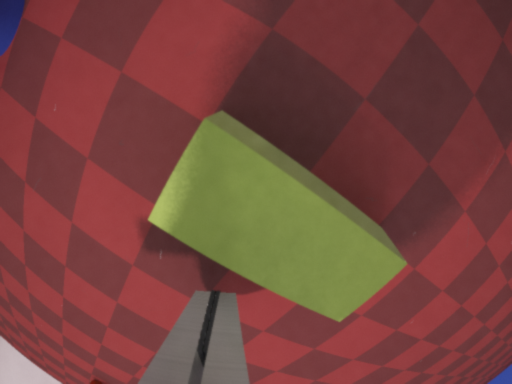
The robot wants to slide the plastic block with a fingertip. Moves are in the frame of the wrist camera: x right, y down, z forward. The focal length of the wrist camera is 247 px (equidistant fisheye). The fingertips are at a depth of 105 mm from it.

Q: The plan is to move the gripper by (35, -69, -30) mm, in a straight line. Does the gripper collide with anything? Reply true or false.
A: true

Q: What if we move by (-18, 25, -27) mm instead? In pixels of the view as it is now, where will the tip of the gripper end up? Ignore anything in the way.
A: (170, 373)

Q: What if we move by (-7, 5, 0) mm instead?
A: (204, 310)

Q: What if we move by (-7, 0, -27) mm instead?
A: (188, 330)

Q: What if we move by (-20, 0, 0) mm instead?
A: (177, 298)

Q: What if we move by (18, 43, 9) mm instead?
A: (256, 361)
